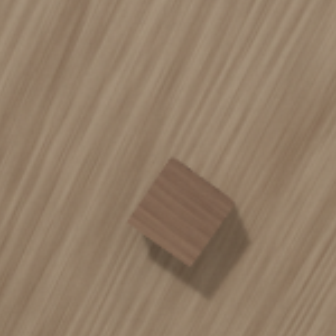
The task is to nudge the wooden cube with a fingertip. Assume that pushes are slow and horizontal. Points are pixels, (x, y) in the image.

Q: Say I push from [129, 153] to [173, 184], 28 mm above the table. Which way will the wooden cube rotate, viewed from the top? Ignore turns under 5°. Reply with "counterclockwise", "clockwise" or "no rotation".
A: clockwise
